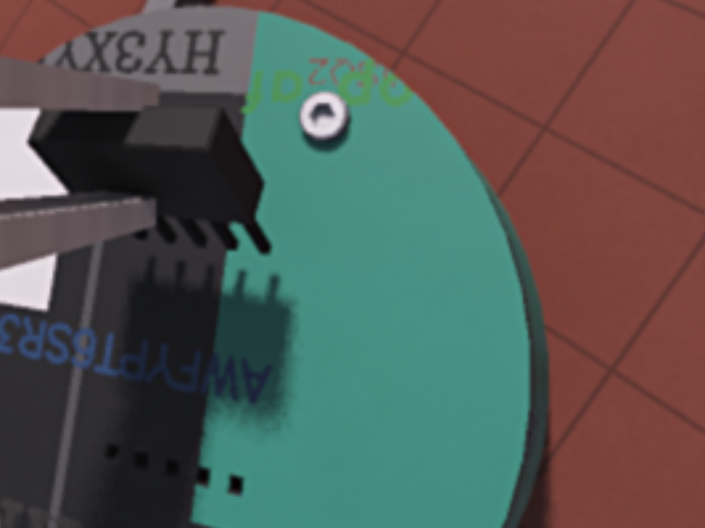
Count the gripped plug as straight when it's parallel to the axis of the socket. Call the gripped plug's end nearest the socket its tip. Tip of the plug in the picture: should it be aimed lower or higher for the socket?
higher

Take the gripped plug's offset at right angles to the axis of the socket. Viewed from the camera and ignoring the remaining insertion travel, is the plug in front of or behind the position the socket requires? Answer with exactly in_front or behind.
in_front

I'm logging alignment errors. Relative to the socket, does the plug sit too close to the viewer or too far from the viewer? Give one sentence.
It sits too close to the viewer.

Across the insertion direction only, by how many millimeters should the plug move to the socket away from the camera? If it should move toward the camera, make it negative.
+3.4 mm

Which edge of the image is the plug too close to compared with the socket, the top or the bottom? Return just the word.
top

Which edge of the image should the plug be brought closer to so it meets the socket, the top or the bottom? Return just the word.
bottom
